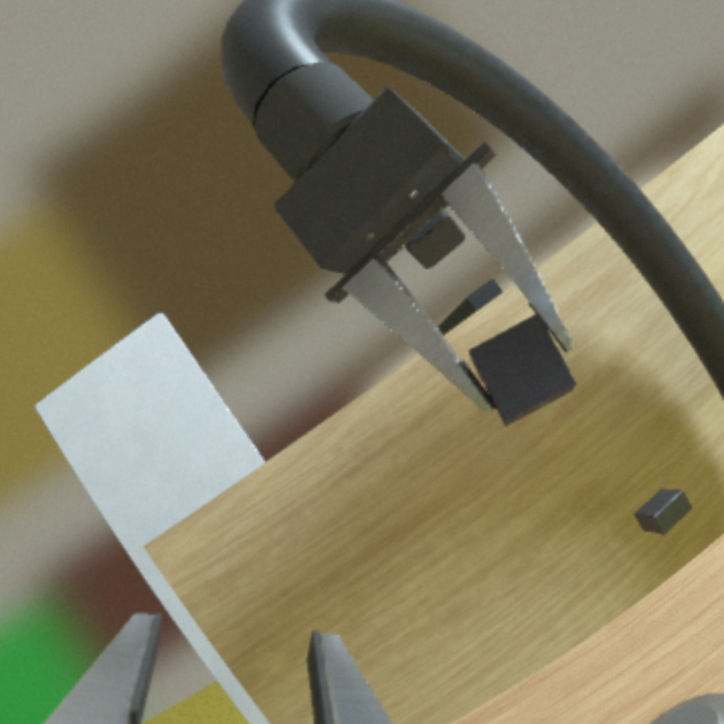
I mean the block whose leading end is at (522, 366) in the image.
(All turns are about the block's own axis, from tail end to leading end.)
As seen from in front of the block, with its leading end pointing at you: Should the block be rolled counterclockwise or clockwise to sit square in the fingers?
Counterclockwise

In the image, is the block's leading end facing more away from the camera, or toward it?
Toward
